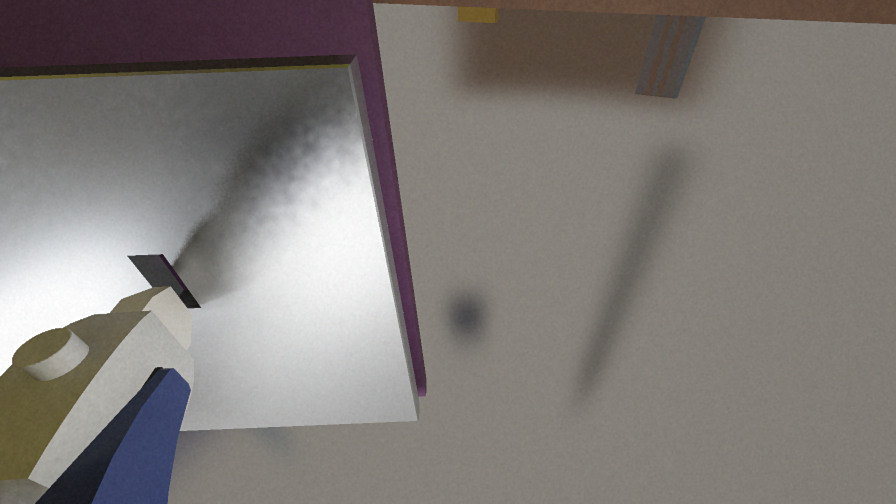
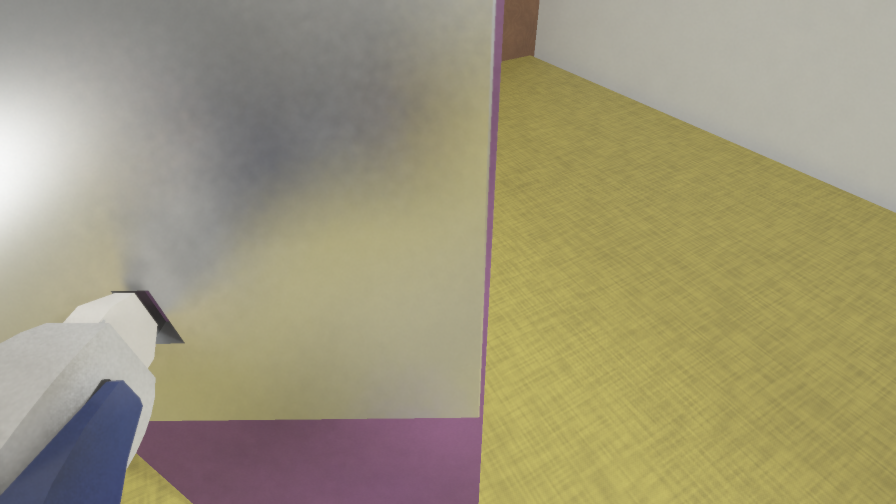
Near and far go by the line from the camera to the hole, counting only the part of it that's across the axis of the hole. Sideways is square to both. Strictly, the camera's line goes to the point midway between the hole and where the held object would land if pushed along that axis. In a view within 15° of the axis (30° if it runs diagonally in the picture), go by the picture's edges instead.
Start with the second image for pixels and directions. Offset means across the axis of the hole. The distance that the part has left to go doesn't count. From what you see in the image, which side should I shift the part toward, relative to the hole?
The right

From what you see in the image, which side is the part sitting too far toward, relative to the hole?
The left

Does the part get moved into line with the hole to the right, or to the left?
right

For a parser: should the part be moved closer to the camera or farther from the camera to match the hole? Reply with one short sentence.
It should be moved farther from the camera.

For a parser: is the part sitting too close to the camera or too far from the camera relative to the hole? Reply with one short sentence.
It is too close to the camera.
